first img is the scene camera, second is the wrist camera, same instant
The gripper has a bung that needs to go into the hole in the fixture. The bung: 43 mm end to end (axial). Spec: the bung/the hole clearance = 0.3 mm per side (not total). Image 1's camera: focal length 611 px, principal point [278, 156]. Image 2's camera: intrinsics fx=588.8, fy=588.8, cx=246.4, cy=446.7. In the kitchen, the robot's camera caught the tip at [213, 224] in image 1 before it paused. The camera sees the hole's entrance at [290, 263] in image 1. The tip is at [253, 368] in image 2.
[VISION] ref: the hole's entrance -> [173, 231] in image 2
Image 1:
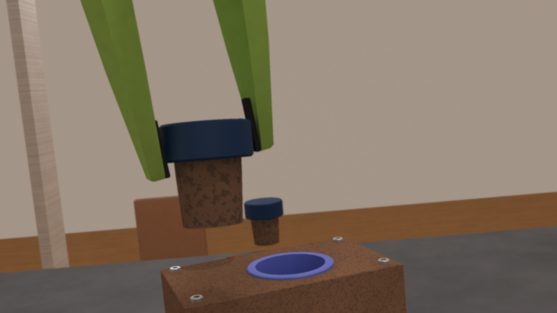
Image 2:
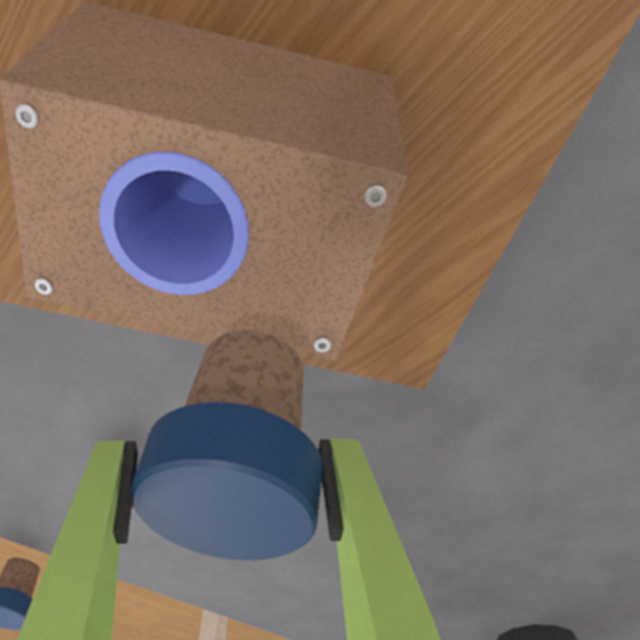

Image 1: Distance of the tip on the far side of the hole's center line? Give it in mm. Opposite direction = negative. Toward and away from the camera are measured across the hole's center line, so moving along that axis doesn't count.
14.9

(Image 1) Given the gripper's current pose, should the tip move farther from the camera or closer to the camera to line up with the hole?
closer

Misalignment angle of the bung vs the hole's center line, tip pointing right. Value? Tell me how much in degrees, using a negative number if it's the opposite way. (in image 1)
-0.8

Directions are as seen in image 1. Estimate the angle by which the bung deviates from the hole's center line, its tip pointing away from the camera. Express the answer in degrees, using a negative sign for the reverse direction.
-5.5

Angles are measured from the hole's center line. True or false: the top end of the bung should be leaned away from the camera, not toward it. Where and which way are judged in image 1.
False
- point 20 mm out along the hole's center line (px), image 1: [285, 215]
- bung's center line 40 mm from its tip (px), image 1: [205, 130]
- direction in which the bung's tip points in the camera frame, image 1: [0.08, 1.00, 0.01]
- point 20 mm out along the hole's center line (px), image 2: [156, 278]
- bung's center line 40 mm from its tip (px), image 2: [224, 504]
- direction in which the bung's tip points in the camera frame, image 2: [0.15, -0.79, 0.59]
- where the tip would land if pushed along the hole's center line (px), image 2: [258, 328]
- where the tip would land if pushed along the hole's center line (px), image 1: [217, 261]

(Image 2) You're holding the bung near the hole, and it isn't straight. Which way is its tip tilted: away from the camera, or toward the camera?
toward

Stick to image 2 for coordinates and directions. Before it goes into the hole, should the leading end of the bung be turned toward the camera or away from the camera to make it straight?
away
